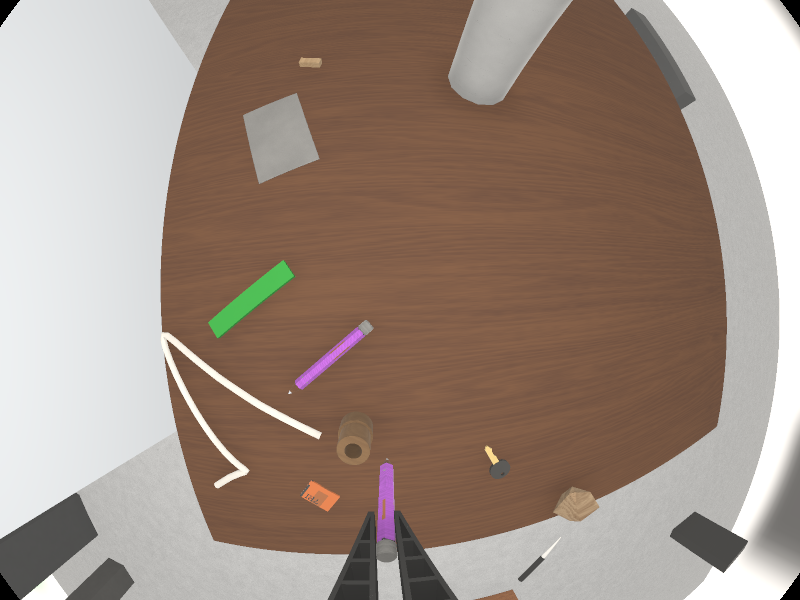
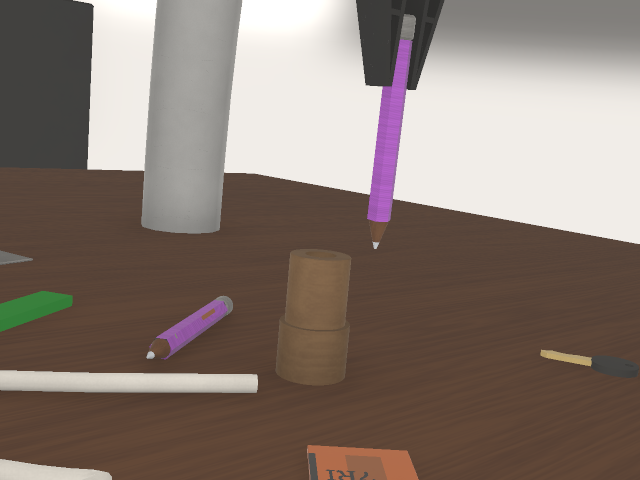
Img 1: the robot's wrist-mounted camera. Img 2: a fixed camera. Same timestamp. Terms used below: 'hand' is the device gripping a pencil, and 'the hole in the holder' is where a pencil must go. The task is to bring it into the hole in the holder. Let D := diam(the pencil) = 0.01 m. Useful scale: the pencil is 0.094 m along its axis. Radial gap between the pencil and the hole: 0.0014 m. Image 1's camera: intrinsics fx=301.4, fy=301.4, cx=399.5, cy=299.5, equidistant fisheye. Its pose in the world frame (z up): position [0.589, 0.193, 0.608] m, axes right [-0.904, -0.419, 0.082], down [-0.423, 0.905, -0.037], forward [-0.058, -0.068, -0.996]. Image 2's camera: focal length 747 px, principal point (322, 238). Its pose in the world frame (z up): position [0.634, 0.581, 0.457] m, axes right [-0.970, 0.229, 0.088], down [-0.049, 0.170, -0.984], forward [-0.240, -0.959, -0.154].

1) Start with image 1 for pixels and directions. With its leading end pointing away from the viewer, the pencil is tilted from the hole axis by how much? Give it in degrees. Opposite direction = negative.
-5
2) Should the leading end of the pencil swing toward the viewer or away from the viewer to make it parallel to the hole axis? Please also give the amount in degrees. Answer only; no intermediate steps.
5° away
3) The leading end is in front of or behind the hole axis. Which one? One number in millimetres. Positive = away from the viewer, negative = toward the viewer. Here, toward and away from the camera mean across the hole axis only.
4.2
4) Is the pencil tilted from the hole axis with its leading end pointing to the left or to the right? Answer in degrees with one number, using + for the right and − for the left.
3
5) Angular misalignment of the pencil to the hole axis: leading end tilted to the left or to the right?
Right
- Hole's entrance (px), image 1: (353, 451)
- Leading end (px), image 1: (386, 458)
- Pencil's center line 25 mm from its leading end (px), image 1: (386, 478)
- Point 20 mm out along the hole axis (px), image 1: (351, 463)
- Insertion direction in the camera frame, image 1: [-0.08, 0.04, 1.00]
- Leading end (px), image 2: (375, 248)
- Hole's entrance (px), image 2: (320, 254)
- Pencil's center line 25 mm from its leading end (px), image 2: (382, 190)
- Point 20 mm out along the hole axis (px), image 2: (325, 205)
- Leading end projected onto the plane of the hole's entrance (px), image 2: (374, 254)
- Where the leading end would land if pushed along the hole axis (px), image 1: (386, 457)
